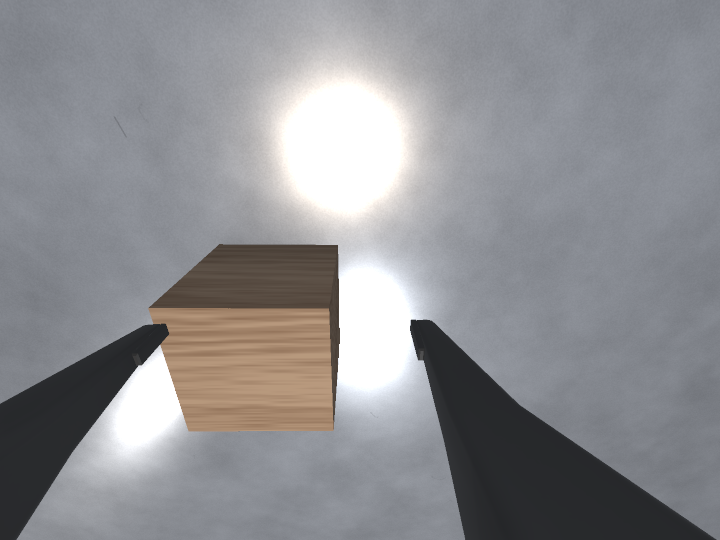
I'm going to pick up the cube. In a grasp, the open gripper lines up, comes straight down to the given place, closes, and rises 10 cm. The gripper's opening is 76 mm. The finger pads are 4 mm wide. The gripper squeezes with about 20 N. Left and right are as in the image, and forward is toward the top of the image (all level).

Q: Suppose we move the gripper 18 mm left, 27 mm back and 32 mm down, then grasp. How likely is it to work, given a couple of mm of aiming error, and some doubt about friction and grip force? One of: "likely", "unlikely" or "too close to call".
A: likely

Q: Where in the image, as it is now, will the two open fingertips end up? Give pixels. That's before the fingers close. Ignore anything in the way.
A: (181, 335) and (353, 332)

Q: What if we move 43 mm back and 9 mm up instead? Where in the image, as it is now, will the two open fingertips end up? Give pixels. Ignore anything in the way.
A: (187, 444) and (405, 440)

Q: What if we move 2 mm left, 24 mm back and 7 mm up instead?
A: (169, 401) and (401, 397)
